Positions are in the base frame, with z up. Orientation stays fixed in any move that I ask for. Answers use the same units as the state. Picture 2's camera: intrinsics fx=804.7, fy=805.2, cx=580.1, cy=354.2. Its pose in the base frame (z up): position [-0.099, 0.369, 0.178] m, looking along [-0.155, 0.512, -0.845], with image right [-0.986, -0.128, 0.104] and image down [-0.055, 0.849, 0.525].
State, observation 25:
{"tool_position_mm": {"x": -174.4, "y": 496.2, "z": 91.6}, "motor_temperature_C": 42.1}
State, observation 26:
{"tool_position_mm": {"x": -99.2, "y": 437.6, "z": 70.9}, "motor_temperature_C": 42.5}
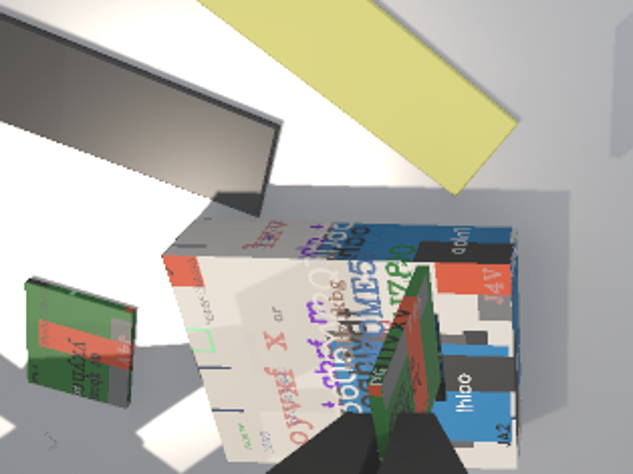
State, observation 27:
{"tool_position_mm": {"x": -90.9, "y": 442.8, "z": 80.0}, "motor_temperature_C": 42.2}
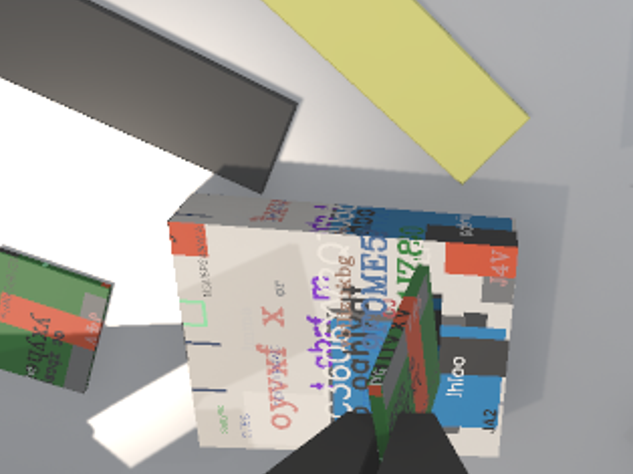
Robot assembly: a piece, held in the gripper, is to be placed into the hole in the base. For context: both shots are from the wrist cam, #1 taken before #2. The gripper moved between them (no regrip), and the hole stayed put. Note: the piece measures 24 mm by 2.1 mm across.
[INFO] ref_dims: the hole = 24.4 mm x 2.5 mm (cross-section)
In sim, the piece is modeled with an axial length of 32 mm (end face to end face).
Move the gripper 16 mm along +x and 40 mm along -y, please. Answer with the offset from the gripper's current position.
{"x": 16.0, "y": -40.0, "z": 0.0}
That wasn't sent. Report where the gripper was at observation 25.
{"x": -174.4, "y": 496.2, "z": 91.6}
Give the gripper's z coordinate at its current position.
80.0
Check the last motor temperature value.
42.2 C
